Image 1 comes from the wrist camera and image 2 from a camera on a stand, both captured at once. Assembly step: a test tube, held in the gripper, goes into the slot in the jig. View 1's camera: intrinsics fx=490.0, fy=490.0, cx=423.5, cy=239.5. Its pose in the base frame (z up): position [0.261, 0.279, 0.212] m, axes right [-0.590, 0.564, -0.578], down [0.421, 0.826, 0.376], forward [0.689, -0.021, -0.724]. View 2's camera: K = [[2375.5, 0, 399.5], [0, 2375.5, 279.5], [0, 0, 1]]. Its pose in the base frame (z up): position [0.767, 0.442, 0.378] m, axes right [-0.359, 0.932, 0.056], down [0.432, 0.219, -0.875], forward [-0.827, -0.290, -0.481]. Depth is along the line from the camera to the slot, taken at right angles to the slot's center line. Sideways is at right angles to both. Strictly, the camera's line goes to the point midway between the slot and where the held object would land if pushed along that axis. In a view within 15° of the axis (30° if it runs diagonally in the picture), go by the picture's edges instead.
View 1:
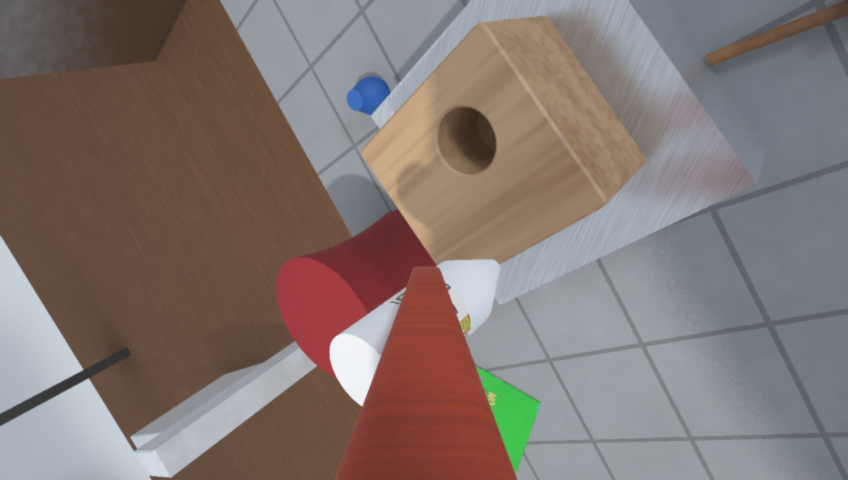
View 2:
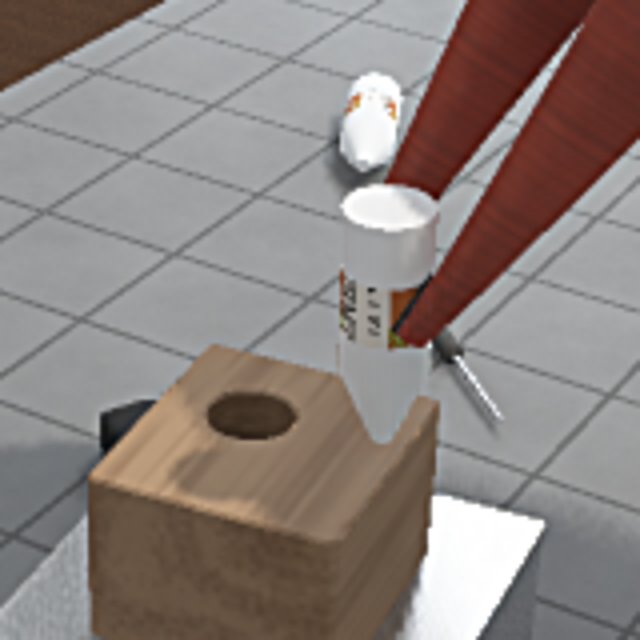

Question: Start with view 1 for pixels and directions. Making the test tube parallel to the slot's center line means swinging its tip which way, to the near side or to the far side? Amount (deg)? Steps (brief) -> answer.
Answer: If it were straight, the test tube would be seen about 39° from end-on
It's seen about 40° from end-on
Its rear end leans 40 - 39 = 1° to the far side, so its tip points to the near side
Answer: 1° to the far side
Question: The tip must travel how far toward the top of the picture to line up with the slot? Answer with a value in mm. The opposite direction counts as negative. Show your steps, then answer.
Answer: Tip at (492, 266), slot at (464, 142)
Gap along the axis ≈ 9.8 mm
Pushed straight in, it lands at (507, 253)
Its miss has a component of 117.1 px toward the bottom of the picture
Scale that way ≈ 3.26 px/mm
Offset = 117.1 / 3.26 = 35.9 mm
Answer: +35.9
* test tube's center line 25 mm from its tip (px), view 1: (445, 305)
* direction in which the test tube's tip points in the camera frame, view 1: [0.60, -0.37, 0.71]
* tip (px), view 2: (381, 437)
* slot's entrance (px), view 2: (251, 414)
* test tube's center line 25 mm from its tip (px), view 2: (385, 339)
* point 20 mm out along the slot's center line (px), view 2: (253, 338)
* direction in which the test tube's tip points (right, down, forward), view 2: [-0.03, 0.87, 0.49]
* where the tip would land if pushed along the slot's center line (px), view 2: (379, 474)
